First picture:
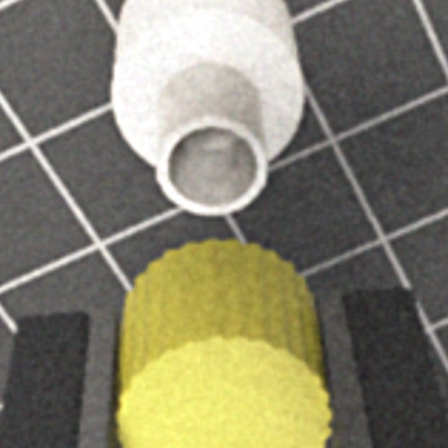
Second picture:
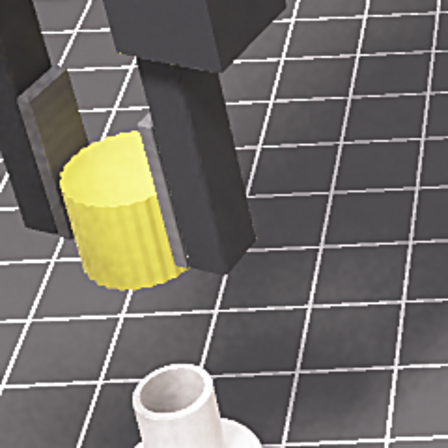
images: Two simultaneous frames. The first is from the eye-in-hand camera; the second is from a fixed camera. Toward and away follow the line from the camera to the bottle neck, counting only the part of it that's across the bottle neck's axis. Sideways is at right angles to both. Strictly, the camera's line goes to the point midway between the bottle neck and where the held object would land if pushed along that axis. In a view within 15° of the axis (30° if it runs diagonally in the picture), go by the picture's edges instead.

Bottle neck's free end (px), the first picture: x=212, y=167
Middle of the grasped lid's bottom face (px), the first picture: x=219, y=321
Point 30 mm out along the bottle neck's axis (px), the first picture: x=219, y=315
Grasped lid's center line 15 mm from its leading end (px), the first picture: x=224, y=416
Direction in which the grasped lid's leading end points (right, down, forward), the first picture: [-0.12, -0.56, 0.82]
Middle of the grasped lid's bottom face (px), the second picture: x=144, y=249
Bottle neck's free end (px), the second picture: x=172, y=390
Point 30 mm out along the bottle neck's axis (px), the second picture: x=139, y=250
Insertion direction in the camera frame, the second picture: [0.05, 0.86, 0.51]
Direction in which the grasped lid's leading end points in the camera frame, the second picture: [0.05, 0.85, 0.52]
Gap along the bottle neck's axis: 29 mm
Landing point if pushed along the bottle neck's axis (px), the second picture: x=176, y=385
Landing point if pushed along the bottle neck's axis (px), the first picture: x=212, y=176
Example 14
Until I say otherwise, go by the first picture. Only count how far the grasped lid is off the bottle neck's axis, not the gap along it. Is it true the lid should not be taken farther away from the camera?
Yes
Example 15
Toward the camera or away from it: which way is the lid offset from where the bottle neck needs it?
Away
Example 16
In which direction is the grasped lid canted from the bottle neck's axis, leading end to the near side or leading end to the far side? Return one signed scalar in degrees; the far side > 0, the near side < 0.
1
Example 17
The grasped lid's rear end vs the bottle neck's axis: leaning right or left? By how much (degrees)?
0°
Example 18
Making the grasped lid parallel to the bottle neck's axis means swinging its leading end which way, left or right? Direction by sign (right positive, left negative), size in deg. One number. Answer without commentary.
0
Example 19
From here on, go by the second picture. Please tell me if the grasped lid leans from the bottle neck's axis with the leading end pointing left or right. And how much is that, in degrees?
Right, 1°
